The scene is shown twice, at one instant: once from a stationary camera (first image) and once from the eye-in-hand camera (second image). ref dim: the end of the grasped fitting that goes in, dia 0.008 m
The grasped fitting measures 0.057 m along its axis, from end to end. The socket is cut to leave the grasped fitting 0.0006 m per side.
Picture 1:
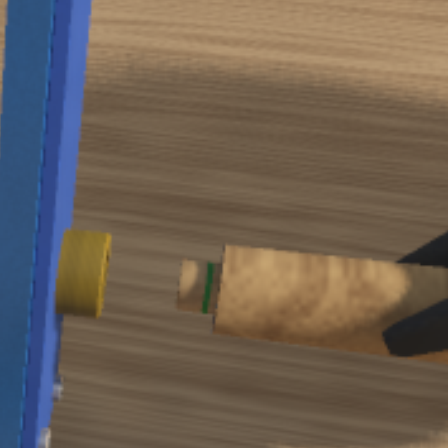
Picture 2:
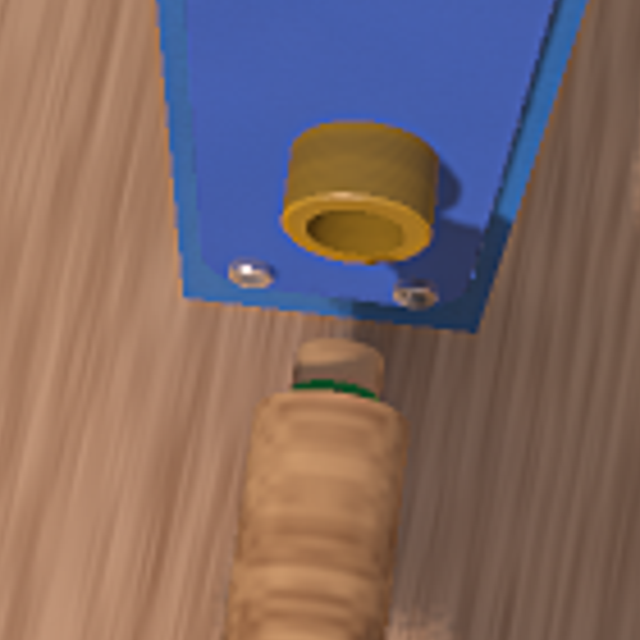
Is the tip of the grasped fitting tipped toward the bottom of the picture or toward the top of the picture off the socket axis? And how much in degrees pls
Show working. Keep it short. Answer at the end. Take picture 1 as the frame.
Tip at (178, 284)
30 mm back along its center line: (376, 307)
If it were straight, that would be at (376, 307)
The difference has a component of 0.0 px toward the top of the picture
At about 6.55 px/mm, that's 0.0 / 6.55 = 0.0 mm
Its tail end leans asin(0.0 / 30) = 0° that way
Final answer: 0°
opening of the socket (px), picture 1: (105, 276)
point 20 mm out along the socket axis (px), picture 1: (233, 291)
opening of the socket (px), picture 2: (355, 233)
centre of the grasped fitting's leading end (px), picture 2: (340, 354)
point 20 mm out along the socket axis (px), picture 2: (328, 444)
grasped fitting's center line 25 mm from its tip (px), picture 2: (305, 624)
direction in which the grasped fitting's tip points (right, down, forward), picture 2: [0.13, -0.98, 0.13]
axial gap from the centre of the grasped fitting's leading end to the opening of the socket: 11.6 mm
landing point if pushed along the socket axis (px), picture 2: (355, 233)
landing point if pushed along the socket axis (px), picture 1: (105, 276)
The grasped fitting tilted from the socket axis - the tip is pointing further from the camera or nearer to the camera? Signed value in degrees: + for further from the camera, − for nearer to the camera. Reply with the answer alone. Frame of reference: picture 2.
0
